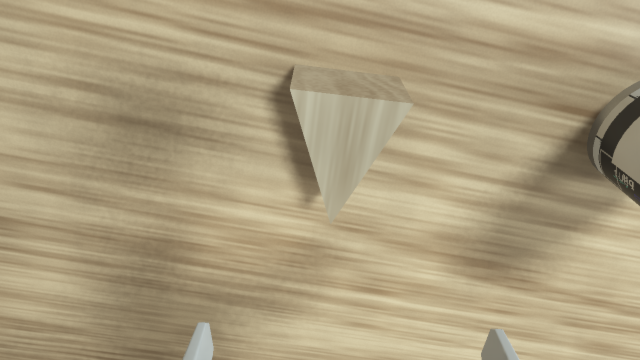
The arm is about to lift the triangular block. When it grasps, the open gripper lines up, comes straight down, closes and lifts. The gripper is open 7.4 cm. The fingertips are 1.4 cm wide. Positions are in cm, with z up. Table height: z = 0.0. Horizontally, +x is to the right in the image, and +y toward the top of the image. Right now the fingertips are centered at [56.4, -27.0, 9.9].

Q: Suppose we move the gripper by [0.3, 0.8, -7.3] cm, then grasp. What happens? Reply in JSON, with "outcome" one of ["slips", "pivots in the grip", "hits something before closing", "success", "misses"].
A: {"outcome": "slips"}

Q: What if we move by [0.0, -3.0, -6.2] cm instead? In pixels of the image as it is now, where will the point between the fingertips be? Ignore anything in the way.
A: [338, 260]
